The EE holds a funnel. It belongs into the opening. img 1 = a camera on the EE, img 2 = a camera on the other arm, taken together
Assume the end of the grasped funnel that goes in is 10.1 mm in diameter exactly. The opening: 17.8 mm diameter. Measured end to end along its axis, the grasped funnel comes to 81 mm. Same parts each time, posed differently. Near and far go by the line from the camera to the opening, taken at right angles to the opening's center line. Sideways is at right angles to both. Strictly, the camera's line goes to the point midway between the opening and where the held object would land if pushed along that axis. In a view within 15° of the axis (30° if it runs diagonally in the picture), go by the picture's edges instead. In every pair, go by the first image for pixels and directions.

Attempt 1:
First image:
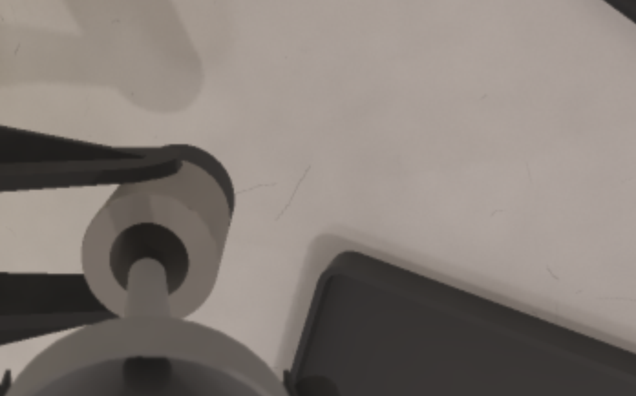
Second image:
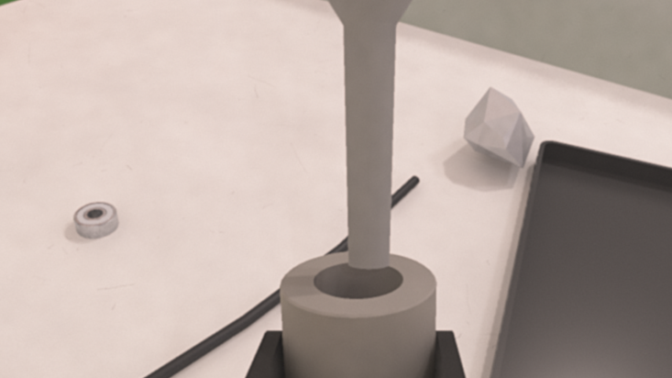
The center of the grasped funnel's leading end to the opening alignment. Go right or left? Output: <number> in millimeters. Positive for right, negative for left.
-1.0
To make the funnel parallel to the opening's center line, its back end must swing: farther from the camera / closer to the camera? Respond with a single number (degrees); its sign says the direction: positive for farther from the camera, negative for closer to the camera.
4
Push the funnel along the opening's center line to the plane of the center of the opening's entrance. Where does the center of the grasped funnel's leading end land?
(149, 270)

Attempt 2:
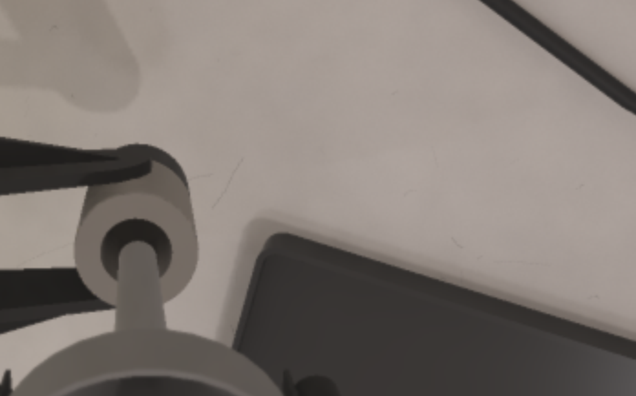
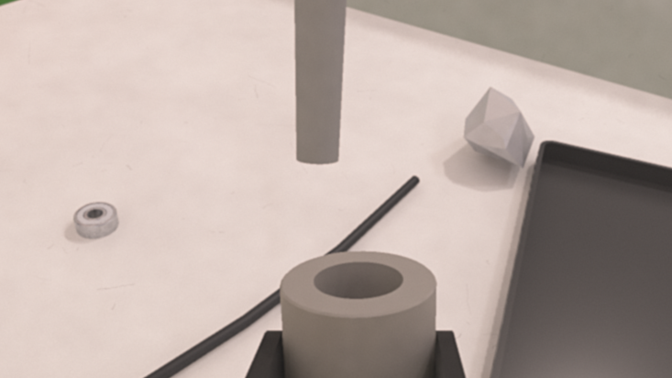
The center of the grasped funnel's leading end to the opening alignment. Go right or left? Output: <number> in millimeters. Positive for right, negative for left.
-0.4
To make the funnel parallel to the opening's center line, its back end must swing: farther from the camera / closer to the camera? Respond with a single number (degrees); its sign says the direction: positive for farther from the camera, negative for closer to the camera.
-3
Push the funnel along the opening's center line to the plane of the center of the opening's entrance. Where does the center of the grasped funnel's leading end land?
(138, 224)

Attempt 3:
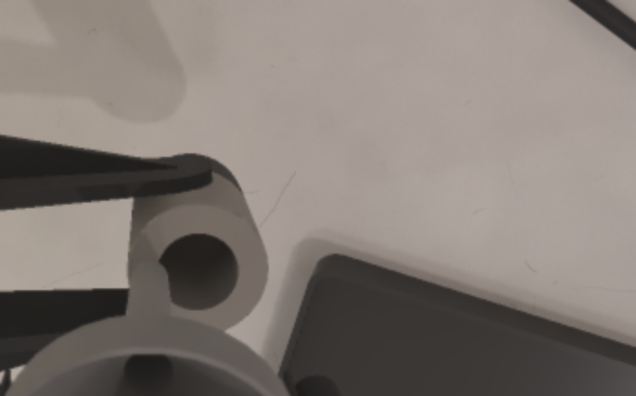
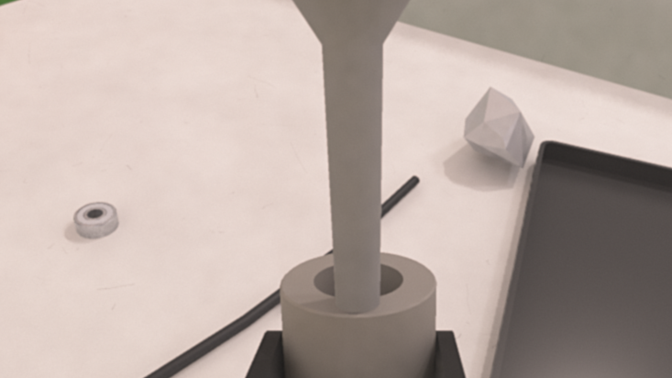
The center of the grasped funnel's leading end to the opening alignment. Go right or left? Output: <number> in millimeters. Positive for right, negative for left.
10.5
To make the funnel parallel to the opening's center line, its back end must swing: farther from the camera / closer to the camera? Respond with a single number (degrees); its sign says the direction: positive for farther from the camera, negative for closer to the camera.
0
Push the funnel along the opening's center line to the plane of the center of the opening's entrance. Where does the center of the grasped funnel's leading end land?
(149, 277)

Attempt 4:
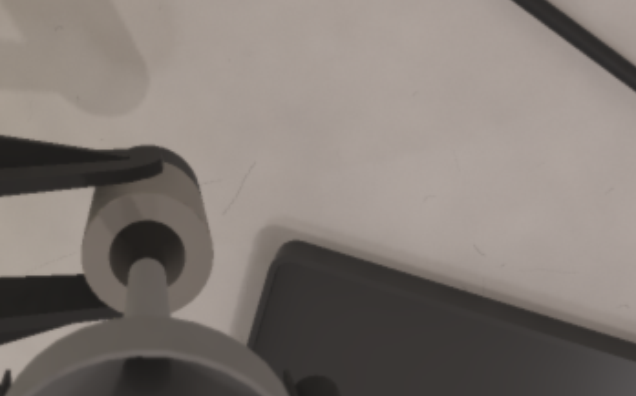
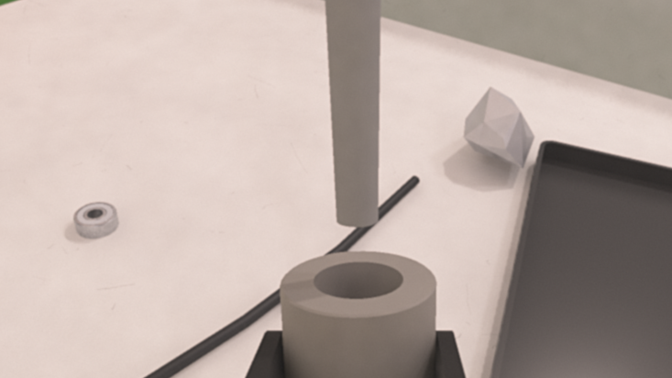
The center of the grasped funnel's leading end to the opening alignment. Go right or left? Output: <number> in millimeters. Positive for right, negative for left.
0.0
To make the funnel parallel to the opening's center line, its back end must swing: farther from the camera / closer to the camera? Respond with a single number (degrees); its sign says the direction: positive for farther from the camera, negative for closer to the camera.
0
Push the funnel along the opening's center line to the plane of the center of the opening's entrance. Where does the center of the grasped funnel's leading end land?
(147, 257)
